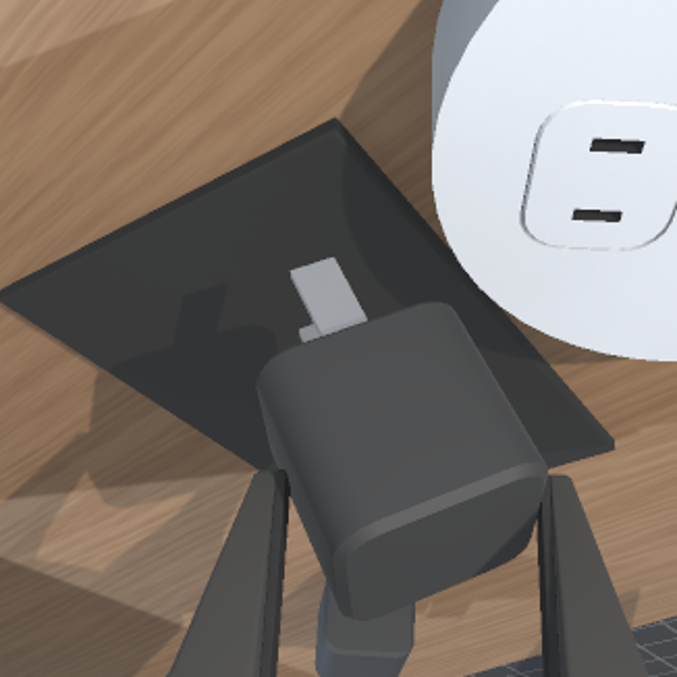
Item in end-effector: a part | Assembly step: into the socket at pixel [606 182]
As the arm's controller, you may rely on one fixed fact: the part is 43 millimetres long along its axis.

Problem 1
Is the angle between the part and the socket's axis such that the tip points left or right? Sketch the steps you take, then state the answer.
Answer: Tip at [315, 295]
30 mm back along its center line: [401, 465]
If it were straight, that would be at [300, 482]
The difference has a component of 98.9 px right
At about 7.94 px/mm, that's 98.9 / 7.94 = 12.5 mm
Its tail end leans asin(12.5 / 30) = 25° that way, so its tip points left
Final answer: Left

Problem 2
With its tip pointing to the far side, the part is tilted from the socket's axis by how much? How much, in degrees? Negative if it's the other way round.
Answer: -2

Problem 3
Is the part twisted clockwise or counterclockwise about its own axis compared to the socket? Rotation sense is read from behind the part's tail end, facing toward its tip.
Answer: Counterclockwise

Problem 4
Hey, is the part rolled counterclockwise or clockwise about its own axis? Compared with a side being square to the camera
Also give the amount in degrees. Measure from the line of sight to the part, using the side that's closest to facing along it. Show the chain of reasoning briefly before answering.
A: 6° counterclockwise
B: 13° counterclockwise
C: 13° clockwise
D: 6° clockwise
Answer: Across its tip, its midline runs from [294, 302] to [336, 289]
Square to the camera, that would run from [295, 305] to [335, 286]
So it's rolled about 13° clockwise
Final answer: C

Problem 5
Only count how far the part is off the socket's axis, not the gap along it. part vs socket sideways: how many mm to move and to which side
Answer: 40.7 mm, right

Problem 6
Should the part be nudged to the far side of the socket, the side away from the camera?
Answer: No

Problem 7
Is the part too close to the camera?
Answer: No.

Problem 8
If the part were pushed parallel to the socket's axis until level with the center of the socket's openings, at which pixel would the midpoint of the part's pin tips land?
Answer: [319, 242]
